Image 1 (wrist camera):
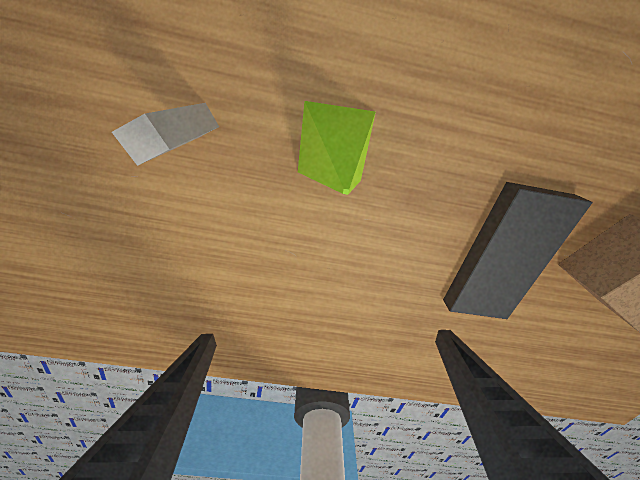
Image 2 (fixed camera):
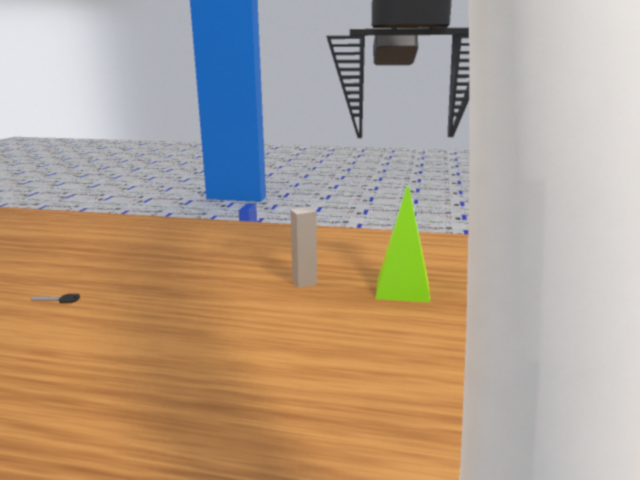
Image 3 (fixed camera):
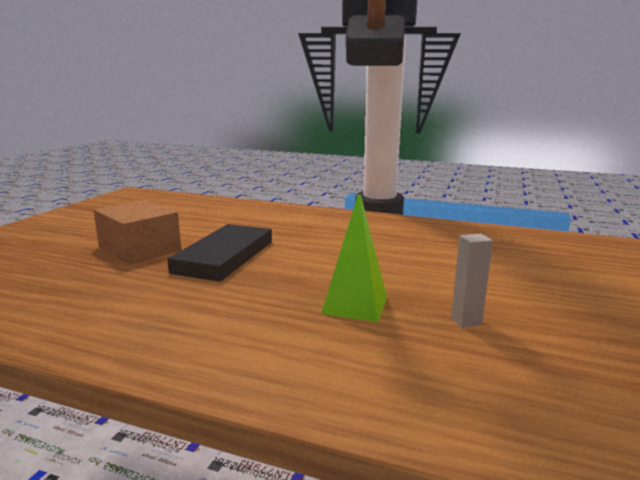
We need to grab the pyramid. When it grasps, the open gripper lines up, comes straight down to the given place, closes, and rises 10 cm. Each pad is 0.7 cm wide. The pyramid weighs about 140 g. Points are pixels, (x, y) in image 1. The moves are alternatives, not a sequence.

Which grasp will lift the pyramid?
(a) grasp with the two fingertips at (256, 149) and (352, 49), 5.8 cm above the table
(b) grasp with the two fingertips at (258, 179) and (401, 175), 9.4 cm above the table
(b)

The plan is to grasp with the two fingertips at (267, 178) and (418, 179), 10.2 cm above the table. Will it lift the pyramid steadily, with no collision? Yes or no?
Yes

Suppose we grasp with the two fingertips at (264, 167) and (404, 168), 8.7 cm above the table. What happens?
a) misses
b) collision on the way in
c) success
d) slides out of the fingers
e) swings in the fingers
c

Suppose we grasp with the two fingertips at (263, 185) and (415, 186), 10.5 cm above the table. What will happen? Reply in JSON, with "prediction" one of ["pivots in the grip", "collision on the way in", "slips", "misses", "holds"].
{"prediction": "holds"}
